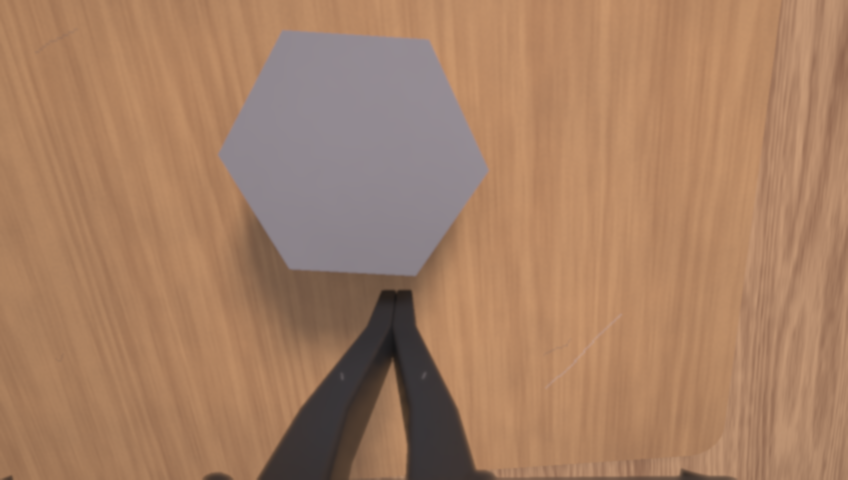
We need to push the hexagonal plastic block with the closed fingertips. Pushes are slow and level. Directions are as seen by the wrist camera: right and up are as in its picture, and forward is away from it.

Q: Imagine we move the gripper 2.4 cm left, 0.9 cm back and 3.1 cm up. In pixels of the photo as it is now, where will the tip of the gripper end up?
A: (325, 219)

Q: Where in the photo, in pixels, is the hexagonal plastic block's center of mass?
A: (362, 156)

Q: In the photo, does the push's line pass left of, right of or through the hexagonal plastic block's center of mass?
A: Left of it

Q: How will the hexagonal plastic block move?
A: It slides, and turns clockwise by about 15° (seen from above).
